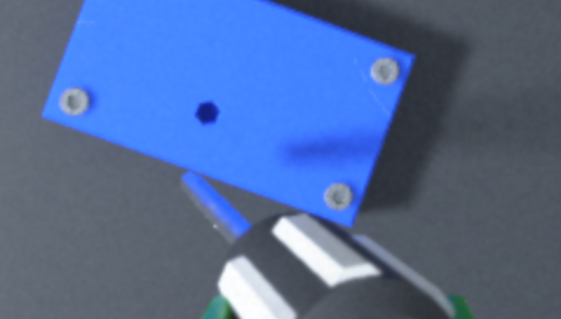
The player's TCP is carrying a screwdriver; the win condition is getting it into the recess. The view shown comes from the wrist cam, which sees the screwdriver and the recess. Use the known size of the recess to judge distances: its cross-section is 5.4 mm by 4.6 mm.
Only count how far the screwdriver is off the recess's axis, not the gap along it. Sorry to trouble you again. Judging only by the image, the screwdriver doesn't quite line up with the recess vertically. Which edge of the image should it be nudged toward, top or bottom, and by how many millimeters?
Top, 12 mm
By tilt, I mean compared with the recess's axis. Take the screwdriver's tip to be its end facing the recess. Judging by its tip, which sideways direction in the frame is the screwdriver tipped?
Left
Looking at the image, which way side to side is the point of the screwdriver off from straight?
Left
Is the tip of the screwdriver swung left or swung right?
It's swung left.
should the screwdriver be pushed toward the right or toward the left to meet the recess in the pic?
toward the right
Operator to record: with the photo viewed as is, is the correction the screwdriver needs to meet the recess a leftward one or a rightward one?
Rightward
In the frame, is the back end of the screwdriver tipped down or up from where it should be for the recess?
down
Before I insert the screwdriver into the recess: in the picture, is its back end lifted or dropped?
Dropped
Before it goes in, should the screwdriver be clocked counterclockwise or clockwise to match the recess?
clockwise
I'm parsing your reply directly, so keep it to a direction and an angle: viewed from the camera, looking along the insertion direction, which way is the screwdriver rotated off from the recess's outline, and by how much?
counterclockwise 21°
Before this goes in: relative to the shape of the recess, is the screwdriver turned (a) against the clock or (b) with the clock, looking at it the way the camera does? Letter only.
a
